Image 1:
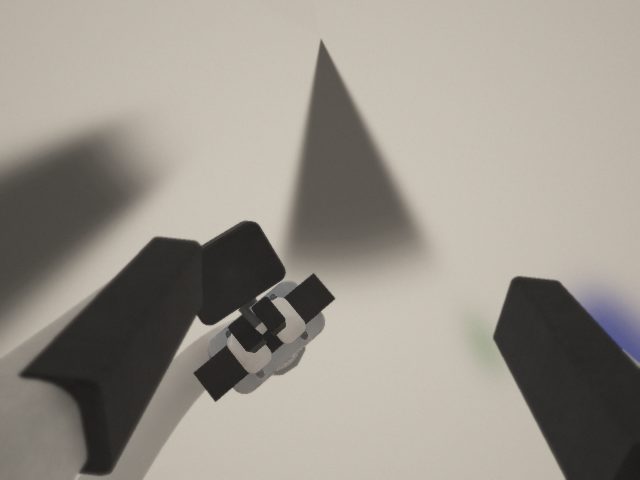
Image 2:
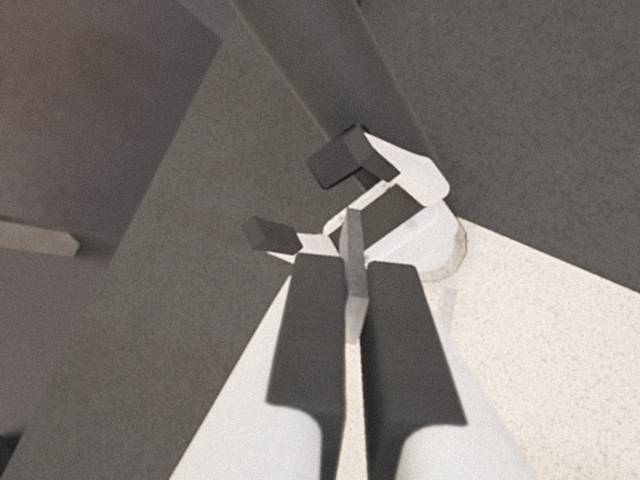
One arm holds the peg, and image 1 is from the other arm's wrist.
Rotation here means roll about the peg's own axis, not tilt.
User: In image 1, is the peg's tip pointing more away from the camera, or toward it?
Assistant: Toward
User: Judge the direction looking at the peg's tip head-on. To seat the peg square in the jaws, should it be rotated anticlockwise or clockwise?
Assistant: Clockwise
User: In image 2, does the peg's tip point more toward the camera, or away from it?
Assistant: Away
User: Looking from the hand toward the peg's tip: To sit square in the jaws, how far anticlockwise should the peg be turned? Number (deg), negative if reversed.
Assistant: 4
